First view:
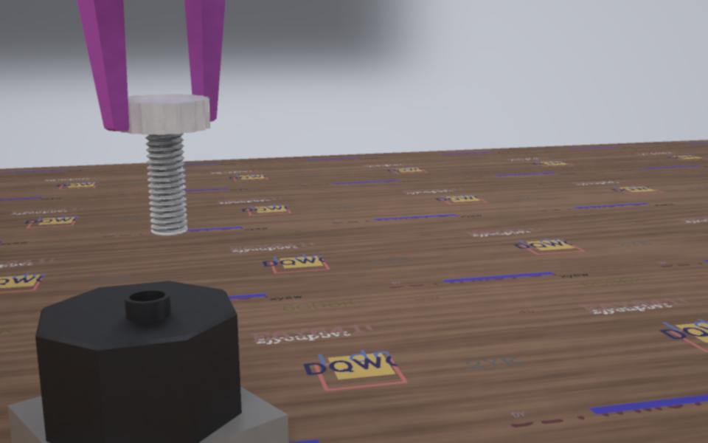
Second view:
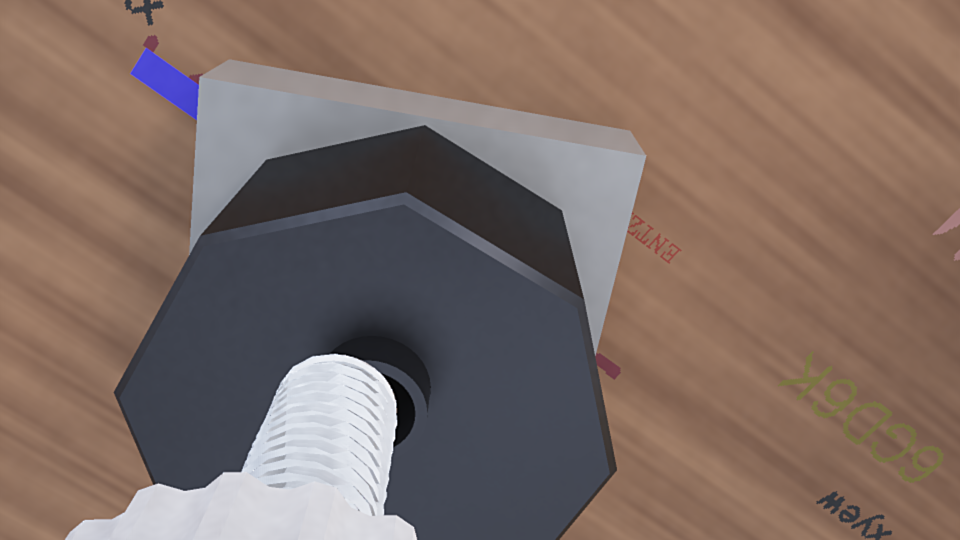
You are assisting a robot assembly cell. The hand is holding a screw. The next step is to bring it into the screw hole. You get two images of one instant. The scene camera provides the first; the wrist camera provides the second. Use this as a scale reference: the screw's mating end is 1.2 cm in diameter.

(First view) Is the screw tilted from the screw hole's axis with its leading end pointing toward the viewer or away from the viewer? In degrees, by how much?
2° away
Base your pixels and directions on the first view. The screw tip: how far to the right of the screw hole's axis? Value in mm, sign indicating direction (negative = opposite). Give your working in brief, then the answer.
Leading end at (169, 231), screw hole at (147, 295)
Gap along the axis ≈ 25.4 mm
Pushed straight in, it lands at (174, 305)
Its miss has a component of 26.1 px to the right
Scale that way ≈ 3.05 px/mm
Offset = 26.1 / 3.05 = 8.6 mm
=> 8.6
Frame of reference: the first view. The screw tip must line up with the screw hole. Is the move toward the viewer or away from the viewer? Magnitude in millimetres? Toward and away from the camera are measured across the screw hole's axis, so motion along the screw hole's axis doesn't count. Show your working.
The first view: leading end at (169, 231), screw hole at (147, 295)
The second view: leading end at (336, 407), screw hole at (368, 412)
Let g be the gap along the axis, d the offset away from the first view's camera, and s the offset to the right in the first view
s ≈ 8.6 mm
In the first view it looks 20.2 mm out along the axis: 0.96 g + 0.3 d = 20.2
In the second view it looks 0.1 mm out along the axis: 0.53 g + 0.79 d - 0.31 s = 0.1
Solving: g = 25.2 mm, d = -13.4 mm
=> 13.4 mm away
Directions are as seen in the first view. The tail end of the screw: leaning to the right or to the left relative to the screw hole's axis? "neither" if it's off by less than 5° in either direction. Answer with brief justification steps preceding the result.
Leading end at (169, 231)
30 mm back along its center line: (164, 139)
If it were straight, that would be at (163, 138)
The difference has a component of 0.7 px to the right
At about 3.25 px/mm, that's 0.7 / 3.25 = 0.2 mm
Its tail end leans asin(0.2 / 30) = 0° that way
=> neither
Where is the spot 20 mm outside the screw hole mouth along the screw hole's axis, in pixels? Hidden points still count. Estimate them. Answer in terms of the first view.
(143, 239)
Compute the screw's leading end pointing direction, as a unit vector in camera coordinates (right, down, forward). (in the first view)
[-0.01, 0.97, 0.25]
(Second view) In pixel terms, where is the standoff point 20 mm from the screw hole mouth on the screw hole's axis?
(345, 509)
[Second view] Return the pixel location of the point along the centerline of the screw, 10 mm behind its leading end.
(320, 464)
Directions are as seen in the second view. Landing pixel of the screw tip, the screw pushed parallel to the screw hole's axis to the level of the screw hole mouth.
(368, 299)
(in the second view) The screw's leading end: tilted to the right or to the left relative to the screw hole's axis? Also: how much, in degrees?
0°
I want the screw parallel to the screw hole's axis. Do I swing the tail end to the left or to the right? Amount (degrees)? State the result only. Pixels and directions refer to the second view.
0°
